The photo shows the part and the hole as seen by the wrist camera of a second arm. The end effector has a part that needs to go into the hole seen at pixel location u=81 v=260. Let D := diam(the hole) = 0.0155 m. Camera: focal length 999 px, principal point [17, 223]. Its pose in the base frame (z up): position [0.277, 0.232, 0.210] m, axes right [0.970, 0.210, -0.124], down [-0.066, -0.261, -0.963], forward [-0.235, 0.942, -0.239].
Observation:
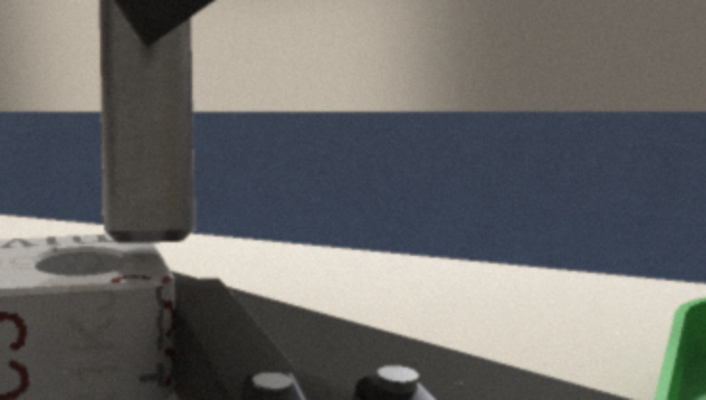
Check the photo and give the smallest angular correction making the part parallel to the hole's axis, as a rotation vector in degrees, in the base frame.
[13, 1, -1]

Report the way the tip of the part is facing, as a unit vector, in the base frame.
[-0.05, -0.24, -0.97]

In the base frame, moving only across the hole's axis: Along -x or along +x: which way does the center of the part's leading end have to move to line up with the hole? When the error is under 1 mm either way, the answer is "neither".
-x

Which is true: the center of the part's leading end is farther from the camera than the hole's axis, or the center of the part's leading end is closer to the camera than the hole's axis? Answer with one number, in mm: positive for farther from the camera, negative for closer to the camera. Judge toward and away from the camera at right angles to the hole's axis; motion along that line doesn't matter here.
1.0

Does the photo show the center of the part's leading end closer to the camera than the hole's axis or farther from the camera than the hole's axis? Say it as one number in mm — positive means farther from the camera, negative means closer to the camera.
1.0

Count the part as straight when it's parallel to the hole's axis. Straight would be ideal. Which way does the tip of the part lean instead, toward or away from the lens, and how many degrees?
Toward the lens, 13°

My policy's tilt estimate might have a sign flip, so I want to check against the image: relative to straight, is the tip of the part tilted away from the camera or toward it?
The tip is tilted toward the camera.

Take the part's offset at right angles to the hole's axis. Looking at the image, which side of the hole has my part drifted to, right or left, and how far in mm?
Right, 11.2 mm

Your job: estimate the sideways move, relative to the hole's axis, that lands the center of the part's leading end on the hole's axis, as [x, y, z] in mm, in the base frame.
[-11.0, -2.4, 0.8]

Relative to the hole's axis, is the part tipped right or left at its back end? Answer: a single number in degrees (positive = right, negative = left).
0

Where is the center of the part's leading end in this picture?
[149, 241]

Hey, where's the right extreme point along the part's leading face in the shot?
[182, 241]

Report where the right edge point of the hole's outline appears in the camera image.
[128, 259]

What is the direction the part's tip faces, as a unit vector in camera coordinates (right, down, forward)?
[0.02, 1.00, 0.01]

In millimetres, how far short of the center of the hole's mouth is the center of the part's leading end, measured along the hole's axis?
2.6 mm

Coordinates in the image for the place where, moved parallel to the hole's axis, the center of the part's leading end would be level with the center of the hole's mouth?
[149, 257]
